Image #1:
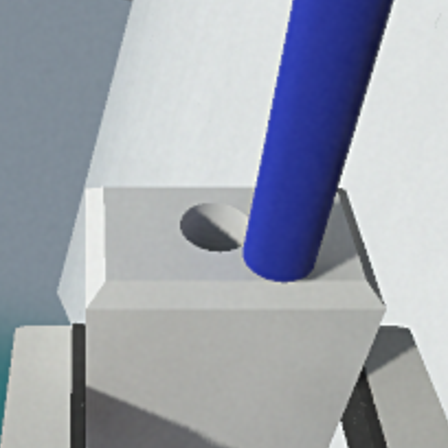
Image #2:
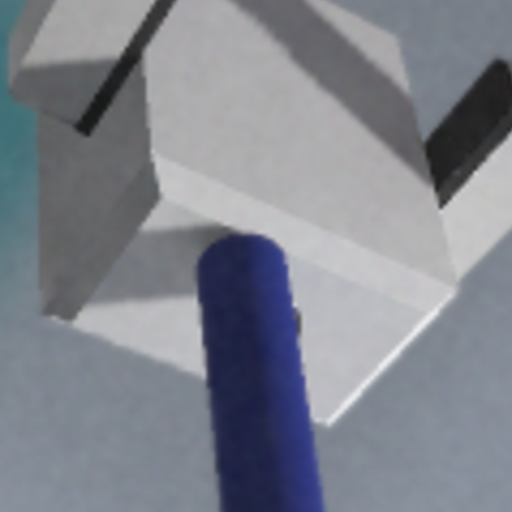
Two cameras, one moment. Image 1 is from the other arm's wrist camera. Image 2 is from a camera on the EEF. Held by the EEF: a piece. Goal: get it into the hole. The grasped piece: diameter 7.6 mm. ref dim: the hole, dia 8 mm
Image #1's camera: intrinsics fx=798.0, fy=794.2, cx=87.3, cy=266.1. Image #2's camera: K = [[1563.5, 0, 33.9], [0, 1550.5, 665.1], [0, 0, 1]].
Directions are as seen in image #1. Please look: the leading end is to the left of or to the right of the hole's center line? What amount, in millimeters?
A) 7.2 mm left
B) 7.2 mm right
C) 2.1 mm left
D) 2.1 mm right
B
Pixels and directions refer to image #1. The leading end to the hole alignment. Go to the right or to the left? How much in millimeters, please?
left, 7.2 mm
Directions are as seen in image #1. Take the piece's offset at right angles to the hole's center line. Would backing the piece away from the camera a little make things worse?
No
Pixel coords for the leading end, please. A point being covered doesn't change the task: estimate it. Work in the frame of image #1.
[276, 262]
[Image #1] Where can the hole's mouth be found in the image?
[215, 226]
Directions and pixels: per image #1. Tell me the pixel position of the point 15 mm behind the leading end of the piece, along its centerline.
[304, 151]
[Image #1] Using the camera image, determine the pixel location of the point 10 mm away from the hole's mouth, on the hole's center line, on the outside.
[227, 156]
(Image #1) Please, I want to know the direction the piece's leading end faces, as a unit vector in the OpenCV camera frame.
[0.00, 0.69, 0.72]
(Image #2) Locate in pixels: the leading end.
[240, 260]
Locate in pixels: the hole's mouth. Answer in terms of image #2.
[256, 329]
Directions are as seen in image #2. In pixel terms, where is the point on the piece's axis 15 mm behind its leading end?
[256, 386]
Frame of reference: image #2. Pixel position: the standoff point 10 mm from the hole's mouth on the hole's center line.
[267, 409]
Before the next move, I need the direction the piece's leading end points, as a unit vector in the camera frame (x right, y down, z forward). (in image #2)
[-0.01, -0.81, 0.58]
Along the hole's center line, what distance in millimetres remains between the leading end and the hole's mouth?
0.4 mm
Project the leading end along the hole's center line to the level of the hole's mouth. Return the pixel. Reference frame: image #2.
[239, 258]
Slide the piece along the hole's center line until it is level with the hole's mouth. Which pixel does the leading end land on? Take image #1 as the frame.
[276, 265]
